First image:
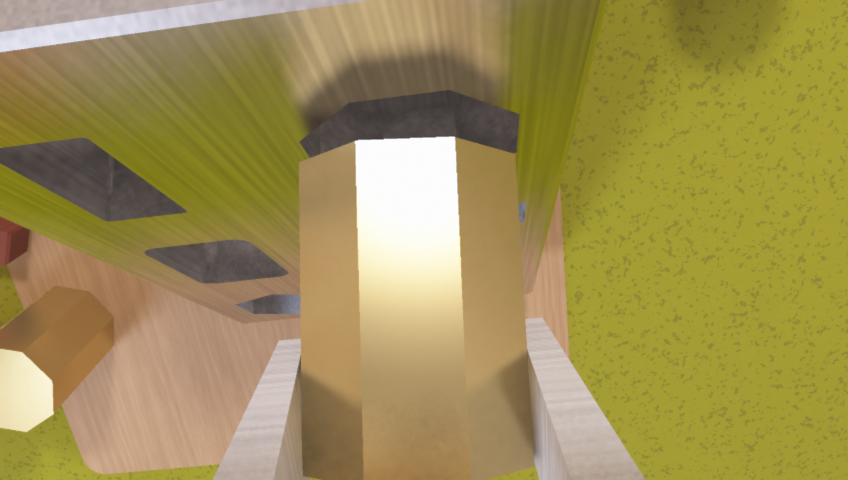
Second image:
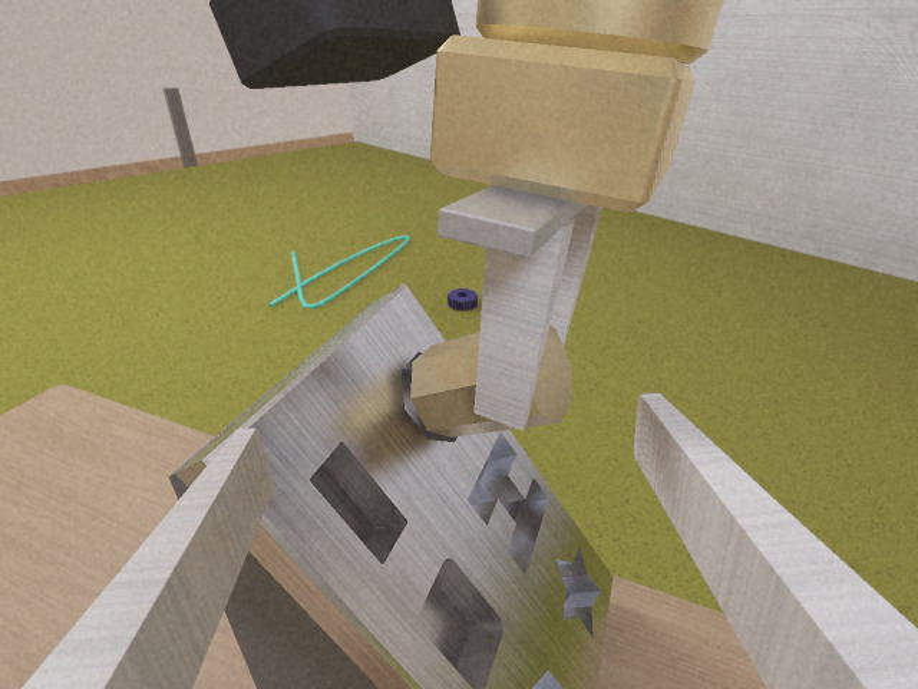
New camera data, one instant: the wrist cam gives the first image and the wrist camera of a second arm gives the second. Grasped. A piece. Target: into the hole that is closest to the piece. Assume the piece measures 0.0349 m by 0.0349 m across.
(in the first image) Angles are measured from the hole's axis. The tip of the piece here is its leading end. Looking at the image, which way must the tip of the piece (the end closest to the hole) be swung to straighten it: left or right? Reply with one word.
left
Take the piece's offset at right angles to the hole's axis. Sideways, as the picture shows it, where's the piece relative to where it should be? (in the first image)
Too far left
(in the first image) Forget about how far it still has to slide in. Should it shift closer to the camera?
No
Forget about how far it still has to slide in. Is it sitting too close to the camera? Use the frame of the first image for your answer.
Yes
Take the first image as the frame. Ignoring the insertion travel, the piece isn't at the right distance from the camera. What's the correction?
Move it farther from the camera.
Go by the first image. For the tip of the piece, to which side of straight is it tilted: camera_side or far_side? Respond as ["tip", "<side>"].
["tip", "camera_side"]
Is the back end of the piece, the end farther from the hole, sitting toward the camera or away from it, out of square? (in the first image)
Away from it
